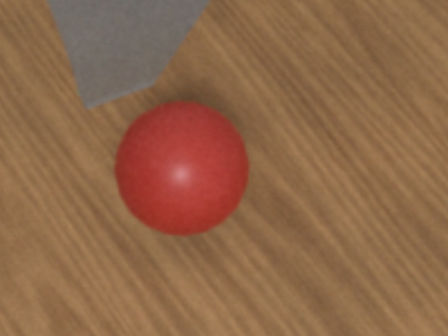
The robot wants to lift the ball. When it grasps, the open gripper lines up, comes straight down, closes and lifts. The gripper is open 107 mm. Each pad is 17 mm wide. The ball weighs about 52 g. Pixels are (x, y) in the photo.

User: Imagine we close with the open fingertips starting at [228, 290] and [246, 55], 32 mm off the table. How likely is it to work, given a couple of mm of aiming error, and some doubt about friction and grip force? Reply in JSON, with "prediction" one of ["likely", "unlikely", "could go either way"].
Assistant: {"prediction": "could go either way"}
